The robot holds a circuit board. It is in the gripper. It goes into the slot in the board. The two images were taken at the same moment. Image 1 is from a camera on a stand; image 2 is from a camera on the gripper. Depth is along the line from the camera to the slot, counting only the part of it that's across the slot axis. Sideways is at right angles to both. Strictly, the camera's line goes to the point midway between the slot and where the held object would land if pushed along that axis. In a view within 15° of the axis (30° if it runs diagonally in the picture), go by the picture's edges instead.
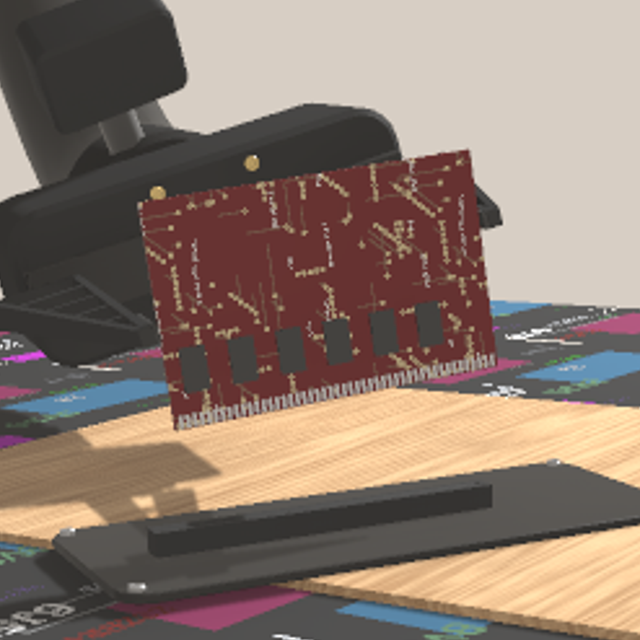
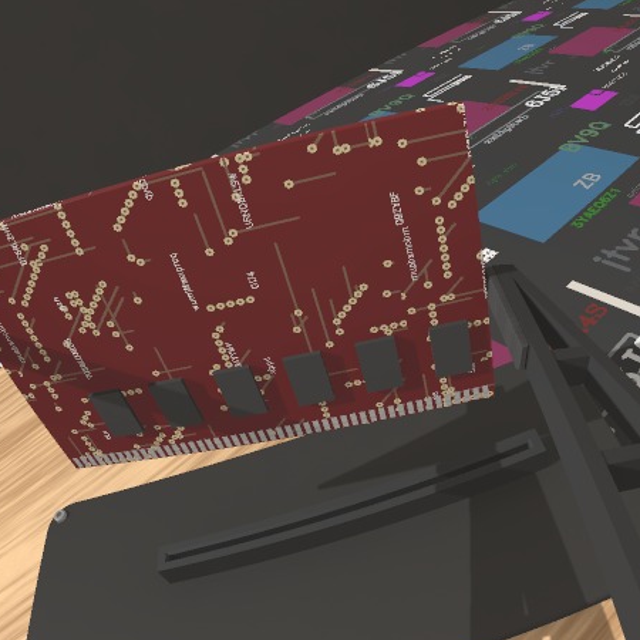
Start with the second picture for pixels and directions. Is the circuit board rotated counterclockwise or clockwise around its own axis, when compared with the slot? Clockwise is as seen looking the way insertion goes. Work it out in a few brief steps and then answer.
Across its leading end, its midline runs from (86, 465) to (482, 396)
Matched to the slot, that would run from (83, 480) to (477, 381)
So it's rolled about 6° clockwise
Answer: Clockwise
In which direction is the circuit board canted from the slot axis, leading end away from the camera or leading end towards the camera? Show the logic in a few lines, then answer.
Leading end at (270, 438)
50 mm back along its center line: (187, 247)
If it were straight, that would be at (162, 251)
The difference has a component of 6.4 px towards the camera
At about 2.3 px/mm, that's 6.4 / 2.3 = 2.8 mm
Its upper end leans asin(2.8 / 50) = 3° that way, so its leading end points away from the camera
Answer: Away
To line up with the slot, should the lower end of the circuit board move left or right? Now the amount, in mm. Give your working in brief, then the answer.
Leading end at (270, 438), slot at (341, 509)
Gap along the axis ≈ 31.0 mm
Pushed straight in, it lands at (318, 514)
Its miss has a component of 22.7 px left
Scale that way ≈ 4.0 px/mm
Offset = 22.7 / 4.0 = 5.7 mm
Answer: 5.7 mm right
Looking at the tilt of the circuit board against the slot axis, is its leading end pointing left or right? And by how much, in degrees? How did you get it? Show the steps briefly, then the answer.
Leading end at (270, 438)
50 mm back along its center line: (187, 247)
If it were straight, that would be at (162, 251)
The difference has a component of 23.8 px right
At about 5.82 px/mm, that's 23.8 / 5.82 = 4.1 mm
Its upper end leans asin(4.1 / 50) = 5° that way, so its leading end points left
Answer: 5 degrees left
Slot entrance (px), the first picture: (325, 505)
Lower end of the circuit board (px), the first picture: (340, 397)
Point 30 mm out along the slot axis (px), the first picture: (320, 403)
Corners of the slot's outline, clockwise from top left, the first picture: (168, 527), (468, 483), (471, 485), (170, 528)
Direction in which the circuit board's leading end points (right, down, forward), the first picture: [0.14, 0.97, 0.18]
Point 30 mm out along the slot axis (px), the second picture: (298, 434)
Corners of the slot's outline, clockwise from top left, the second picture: (174, 552), (519, 443), (522, 449), (174, 558)
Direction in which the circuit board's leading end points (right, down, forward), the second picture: [0.23, 0.80, 0.55]
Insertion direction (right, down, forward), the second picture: [0.32, 0.79, 0.52]
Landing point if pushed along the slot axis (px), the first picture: (345, 503)
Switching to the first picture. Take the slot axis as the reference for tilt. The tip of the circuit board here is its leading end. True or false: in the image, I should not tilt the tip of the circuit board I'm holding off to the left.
False
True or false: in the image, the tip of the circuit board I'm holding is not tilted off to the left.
True
